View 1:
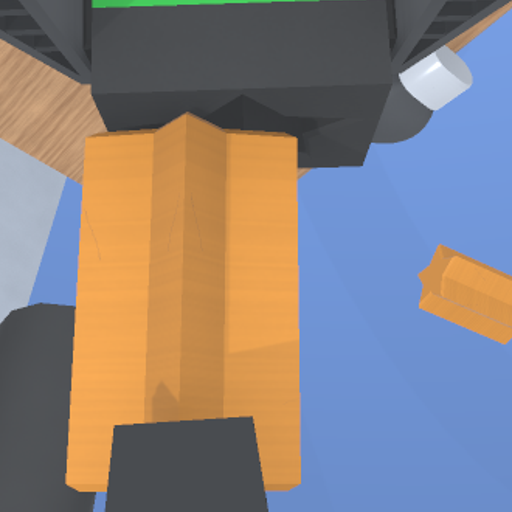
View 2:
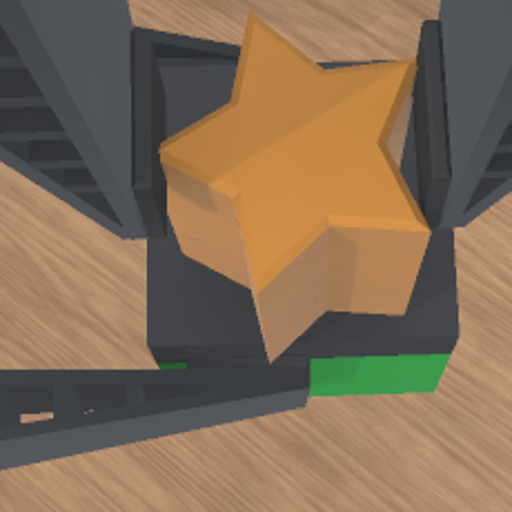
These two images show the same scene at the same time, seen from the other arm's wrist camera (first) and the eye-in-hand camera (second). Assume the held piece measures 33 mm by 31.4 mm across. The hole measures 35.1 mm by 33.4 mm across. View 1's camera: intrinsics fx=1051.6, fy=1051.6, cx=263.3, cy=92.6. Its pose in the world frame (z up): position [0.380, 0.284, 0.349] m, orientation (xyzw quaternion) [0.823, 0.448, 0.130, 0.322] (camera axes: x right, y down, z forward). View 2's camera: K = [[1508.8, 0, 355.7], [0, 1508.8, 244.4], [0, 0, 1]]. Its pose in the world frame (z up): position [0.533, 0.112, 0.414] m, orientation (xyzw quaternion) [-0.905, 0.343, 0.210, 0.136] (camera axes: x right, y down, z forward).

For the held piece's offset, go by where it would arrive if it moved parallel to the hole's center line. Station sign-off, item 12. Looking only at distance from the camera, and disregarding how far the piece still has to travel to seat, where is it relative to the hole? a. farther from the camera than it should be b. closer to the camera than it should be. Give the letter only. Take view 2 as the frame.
b
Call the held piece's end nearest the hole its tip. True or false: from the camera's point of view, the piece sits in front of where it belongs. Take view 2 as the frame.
True
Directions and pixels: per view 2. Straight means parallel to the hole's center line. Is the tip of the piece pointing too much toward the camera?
No
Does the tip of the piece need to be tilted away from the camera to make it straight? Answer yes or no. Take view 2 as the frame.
no
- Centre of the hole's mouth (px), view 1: (243, 134)
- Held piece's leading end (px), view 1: (193, 141)
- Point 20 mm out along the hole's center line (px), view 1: (248, 258)
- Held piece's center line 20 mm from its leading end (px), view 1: (190, 265)
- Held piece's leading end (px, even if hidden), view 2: (303, 251)
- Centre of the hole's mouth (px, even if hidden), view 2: (299, 198)
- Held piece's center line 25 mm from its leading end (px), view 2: (302, 207)
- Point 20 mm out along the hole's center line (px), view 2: (298, 154)
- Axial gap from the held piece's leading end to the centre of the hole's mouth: 1 mm
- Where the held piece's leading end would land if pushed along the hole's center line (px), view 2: (303, 252)
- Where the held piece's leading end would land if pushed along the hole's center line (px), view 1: (193, 137)
